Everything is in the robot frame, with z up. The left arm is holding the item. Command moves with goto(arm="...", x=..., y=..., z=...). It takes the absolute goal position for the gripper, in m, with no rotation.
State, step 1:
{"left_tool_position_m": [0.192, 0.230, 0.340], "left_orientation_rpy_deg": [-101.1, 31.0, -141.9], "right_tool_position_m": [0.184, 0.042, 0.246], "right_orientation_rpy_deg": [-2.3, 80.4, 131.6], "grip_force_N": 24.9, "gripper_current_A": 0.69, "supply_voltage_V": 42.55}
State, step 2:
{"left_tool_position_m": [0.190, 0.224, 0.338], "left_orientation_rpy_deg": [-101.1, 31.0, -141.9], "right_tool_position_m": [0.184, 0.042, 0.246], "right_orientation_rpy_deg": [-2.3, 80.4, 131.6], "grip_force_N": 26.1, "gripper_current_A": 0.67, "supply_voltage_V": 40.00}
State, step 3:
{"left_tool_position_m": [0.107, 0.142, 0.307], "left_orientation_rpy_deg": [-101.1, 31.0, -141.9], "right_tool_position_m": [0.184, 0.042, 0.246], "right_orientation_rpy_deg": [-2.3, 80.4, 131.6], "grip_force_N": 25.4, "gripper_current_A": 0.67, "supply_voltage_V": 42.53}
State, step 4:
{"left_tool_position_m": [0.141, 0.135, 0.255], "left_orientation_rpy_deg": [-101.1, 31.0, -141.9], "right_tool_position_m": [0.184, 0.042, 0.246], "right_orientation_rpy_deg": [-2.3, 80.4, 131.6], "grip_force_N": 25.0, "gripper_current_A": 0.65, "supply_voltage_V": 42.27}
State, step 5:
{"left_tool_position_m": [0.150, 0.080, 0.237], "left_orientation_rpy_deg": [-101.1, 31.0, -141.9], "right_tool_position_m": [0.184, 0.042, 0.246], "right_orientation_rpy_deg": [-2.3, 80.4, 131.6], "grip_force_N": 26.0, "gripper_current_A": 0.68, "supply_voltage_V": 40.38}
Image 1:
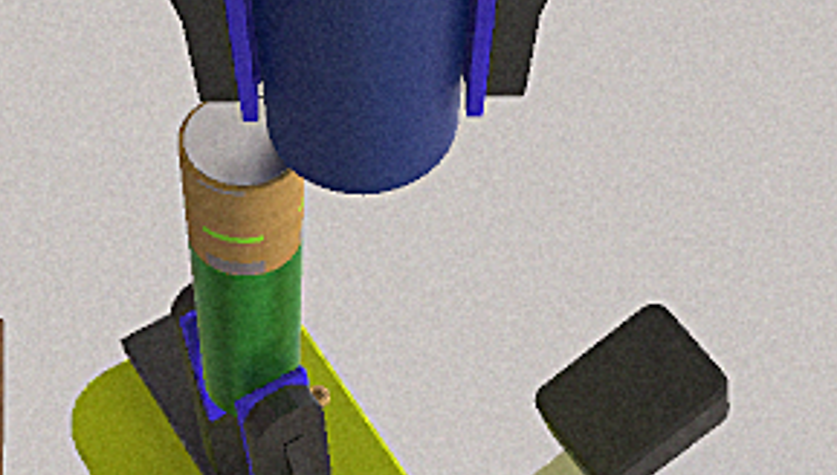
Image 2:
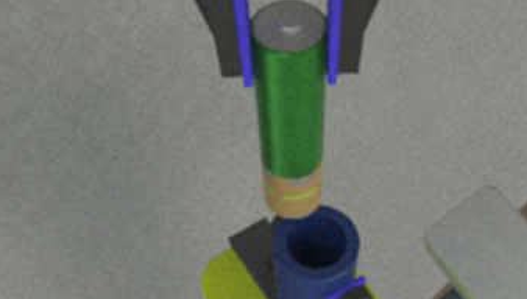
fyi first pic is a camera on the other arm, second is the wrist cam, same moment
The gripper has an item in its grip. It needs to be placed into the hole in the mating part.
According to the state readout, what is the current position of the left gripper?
[0.150, 0.080, 0.237]
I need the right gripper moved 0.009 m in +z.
goto(arm="right", x=0.184, y=0.042, z=0.255)
